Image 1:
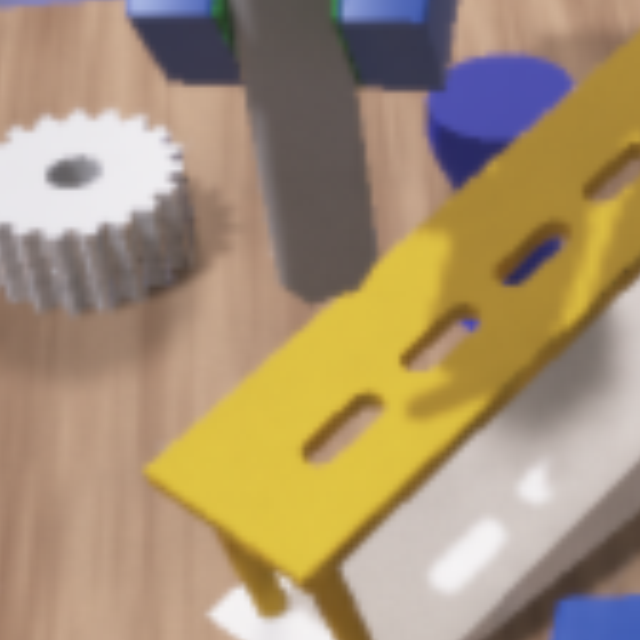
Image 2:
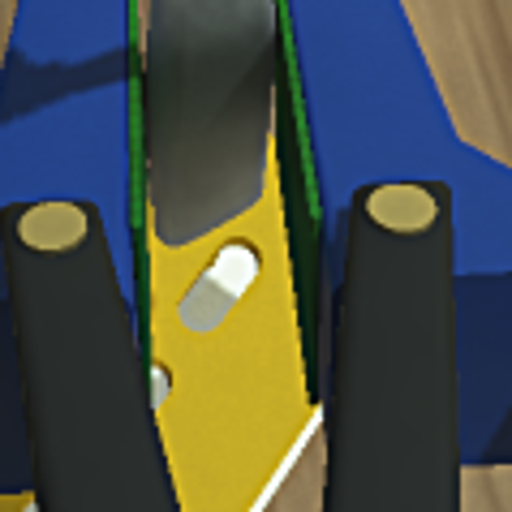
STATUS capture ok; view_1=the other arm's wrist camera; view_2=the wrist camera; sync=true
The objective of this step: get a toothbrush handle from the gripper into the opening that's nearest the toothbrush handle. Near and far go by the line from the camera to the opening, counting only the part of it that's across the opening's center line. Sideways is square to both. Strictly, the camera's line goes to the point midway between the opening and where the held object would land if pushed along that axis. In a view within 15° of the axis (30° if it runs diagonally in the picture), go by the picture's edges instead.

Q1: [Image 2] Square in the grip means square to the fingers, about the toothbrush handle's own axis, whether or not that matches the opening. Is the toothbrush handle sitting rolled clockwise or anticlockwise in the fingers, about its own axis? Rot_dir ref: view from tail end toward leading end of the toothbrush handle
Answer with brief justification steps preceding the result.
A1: Across its leading end, its midline runs from (178, 235) to (238, 201)
Square in the fingers, that would run from (173, 220) to (243, 216)
So it's rolled about 27° anticlockwise
Answer: anticlockwise

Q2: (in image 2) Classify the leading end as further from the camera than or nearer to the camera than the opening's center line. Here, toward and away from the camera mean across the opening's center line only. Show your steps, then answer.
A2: Image 2: leading end at (208, 218), opening at (220, 283)
Image 1: leading end at (332, 291), opening at (343, 427)
Let g be the gap along the axis, d the offset away from image 2's camera, and s the offset to the right in image 2
s ≈ -3.9 mm
In image 2 it looks 5.9 mm out along the axis: 0.37 g + 0.93 d + 0.02 s = 5.9
In image 1 it looks 16.2 mm out along the axis: 0.67 g - 0.5 d + 0.55 s = 16.2
Solving: g = 24.8 mm, d = -3.4 mm
Answer: nearer

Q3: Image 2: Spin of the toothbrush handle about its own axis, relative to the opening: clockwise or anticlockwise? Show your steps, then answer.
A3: Across its leading end, its midline runs from (178, 235) to (238, 201)
Matched to the opening, that would run from (188, 246) to (228, 190)
So it's rolled about 24° clockwise
Answer: clockwise

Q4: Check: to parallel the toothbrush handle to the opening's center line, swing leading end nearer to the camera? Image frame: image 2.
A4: yes

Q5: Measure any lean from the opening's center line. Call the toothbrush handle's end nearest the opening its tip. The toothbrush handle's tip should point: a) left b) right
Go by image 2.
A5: a
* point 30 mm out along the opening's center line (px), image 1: (280, 275)
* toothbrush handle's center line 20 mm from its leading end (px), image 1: (313, 166)
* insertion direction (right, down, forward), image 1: [0.11, 0.60, 0.79]
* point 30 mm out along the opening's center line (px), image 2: (259, 186)
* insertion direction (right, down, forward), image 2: [-0.13, 0.55, 0.82]
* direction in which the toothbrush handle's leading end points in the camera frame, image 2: [0.00, 0.48, 0.87]
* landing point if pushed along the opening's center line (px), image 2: (181, 296)
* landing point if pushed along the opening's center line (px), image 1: (381, 416)
